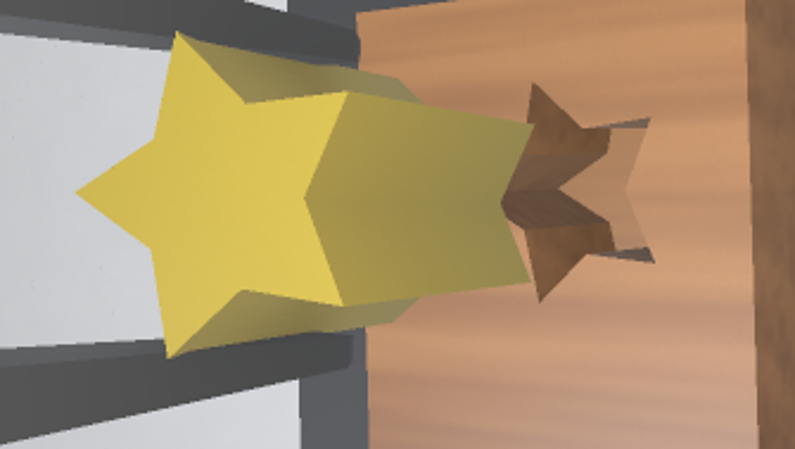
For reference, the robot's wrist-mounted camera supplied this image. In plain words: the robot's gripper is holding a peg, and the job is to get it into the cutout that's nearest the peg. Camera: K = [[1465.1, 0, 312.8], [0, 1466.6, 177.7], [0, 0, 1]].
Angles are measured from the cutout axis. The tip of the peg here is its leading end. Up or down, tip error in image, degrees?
Down 2°
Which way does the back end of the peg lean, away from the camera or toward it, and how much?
Toward the camera, 16 degrees.
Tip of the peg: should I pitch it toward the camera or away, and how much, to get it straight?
Toward, 16°
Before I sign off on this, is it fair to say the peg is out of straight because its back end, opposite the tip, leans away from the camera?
No
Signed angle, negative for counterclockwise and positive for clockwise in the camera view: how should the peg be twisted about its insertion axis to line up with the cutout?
-2°
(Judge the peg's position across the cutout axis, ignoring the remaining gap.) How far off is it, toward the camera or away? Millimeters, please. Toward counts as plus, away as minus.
+6 mm
